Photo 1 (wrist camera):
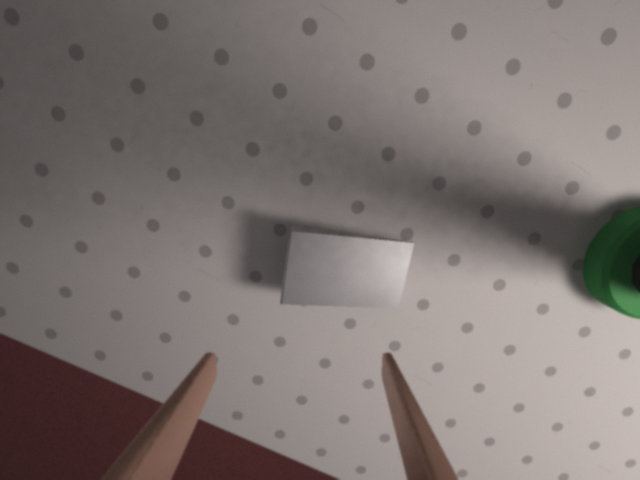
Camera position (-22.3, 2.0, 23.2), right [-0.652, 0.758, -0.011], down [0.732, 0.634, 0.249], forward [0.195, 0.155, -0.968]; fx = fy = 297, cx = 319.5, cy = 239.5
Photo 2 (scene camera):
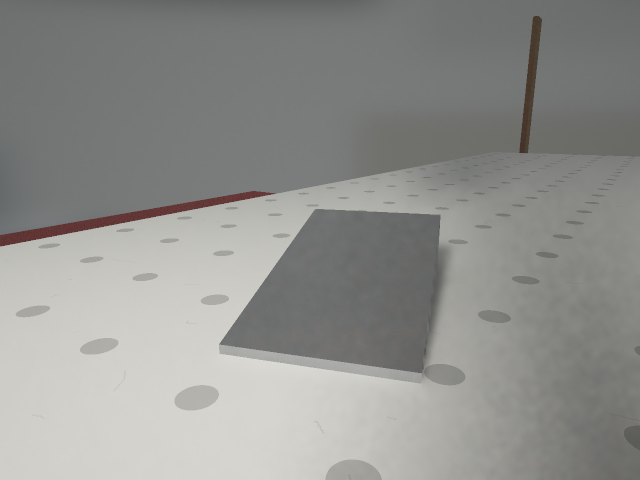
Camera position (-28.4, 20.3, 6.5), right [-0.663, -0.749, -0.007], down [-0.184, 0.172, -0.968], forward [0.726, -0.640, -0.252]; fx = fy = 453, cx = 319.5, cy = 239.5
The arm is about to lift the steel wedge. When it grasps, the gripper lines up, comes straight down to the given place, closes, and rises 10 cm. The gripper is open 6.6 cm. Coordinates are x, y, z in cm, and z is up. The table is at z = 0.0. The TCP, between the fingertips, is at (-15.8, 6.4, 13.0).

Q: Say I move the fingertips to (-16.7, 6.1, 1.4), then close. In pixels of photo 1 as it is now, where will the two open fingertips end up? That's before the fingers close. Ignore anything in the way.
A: (273, 255) and (359, 255)

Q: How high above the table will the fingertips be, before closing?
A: 1.4 cm

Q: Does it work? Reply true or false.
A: false

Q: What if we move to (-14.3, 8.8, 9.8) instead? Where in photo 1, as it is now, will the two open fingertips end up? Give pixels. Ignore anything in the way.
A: (259, 367) and (384, 368)

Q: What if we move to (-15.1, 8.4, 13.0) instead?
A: (245, 403) and (405, 403)

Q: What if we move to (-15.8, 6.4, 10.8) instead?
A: (232, 333) and (372, 333)

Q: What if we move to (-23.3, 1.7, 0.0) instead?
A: (284, 149) and (373, 149)

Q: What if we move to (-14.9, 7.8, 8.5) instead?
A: (256, 335) and (374, 335)

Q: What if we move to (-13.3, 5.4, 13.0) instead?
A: (162, 388) and (323, 389)

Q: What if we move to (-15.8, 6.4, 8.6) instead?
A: (244, 311) and (366, 311)

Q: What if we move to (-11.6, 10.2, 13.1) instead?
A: (231, 474) and (379, 475)
